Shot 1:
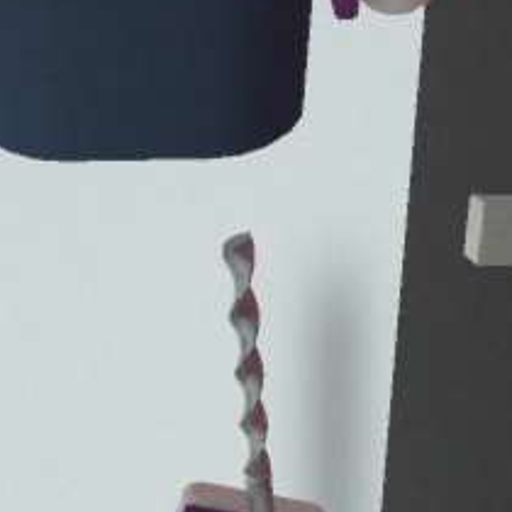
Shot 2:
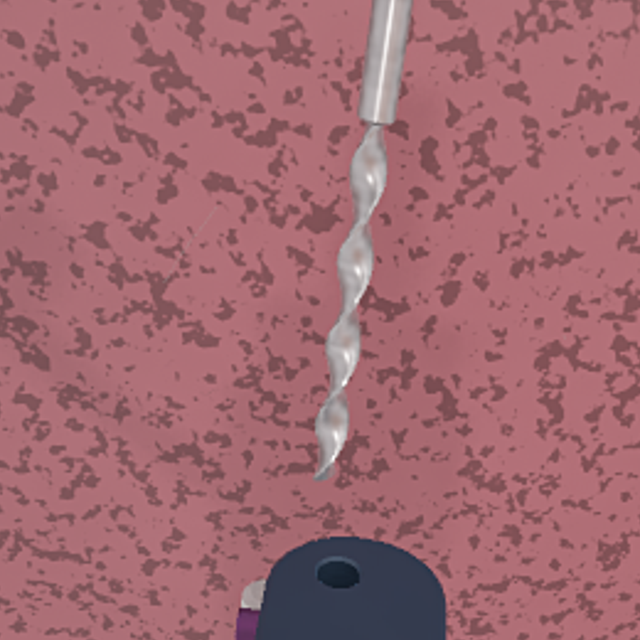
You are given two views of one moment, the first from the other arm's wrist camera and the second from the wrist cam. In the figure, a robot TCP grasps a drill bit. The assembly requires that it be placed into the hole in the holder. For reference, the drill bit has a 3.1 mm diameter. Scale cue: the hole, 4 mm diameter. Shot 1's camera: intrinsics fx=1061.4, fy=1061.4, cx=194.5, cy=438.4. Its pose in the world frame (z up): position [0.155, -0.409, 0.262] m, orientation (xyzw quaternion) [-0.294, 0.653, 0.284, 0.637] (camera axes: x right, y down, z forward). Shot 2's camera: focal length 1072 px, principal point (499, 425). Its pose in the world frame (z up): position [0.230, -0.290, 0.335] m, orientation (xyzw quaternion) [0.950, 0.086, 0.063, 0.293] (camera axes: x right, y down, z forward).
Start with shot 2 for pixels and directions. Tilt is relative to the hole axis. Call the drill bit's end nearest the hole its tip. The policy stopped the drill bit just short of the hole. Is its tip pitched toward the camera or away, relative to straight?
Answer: Its tip is pitched toward the camera.

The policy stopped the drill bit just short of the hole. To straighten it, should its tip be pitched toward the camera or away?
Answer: Its tip should be pitched away from the camera.

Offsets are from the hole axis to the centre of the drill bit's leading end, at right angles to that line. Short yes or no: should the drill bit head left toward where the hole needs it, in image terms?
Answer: No

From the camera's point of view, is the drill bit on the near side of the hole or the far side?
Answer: The far side.

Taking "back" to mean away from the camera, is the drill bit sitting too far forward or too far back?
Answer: too far back

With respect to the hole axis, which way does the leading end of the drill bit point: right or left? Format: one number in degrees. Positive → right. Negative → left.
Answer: 0

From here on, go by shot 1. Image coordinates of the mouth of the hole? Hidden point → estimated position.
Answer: (229, 117)

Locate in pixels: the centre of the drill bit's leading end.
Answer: (237, 240)

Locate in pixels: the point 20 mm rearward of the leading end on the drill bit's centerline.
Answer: (250, 394)

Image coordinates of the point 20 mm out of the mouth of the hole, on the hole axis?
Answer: (224, 300)

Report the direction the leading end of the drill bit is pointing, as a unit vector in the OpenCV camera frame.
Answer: [-0.10, -0.66, -0.75]

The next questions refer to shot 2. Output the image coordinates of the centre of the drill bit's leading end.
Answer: (324, 475)

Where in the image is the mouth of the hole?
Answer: (338, 572)

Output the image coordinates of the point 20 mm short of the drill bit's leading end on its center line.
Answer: (354, 269)

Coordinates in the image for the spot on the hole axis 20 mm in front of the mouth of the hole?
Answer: (366, 398)

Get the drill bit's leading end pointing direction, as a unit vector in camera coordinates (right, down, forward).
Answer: [-0.20, 0.88, 0.44]

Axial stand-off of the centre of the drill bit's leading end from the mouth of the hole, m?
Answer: 0.011 m

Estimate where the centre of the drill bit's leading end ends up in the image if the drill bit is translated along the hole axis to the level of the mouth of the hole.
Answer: (311, 563)

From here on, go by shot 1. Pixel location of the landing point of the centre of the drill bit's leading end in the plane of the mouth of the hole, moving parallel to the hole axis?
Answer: (241, 134)

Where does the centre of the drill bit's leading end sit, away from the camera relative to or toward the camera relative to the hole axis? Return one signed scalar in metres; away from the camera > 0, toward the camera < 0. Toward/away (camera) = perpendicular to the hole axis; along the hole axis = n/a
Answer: -0.003

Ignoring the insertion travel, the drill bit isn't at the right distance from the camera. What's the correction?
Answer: Move it farther from the camera.
